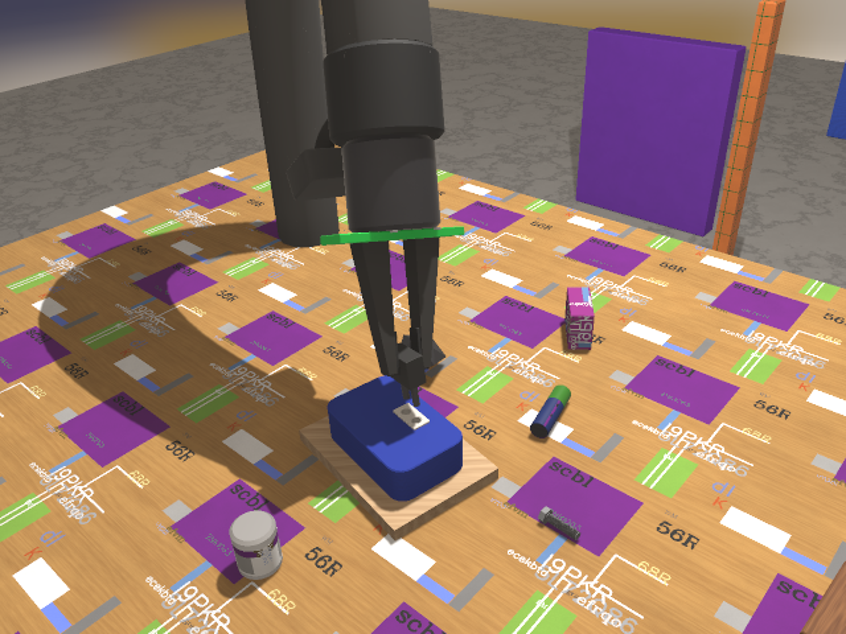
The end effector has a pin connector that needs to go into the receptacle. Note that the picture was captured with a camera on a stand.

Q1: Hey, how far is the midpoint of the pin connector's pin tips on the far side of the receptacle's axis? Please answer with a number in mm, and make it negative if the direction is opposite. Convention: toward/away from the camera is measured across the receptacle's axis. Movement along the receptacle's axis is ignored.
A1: -1
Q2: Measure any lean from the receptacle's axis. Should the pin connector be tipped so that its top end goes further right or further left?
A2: right
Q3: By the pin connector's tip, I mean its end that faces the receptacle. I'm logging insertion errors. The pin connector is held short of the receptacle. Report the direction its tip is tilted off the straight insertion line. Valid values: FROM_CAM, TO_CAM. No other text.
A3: TO_CAM
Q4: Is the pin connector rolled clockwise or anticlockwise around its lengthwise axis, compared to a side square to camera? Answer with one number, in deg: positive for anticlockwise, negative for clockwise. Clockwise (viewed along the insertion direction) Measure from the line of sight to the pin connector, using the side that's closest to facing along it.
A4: 29
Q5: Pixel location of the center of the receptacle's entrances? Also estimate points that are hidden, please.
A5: (411, 415)
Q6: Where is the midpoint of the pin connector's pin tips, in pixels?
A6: (411, 401)
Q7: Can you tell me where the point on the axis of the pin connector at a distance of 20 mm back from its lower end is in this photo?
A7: (407, 376)
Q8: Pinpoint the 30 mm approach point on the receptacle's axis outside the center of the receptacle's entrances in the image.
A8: (409, 380)
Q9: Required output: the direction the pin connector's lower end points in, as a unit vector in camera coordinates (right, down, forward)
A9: [0.13, 0.87, 0.47]
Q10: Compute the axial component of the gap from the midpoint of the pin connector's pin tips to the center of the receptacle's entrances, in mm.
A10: 13
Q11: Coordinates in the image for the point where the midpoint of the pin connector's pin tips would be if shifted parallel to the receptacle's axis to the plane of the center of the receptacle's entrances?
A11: (412, 416)
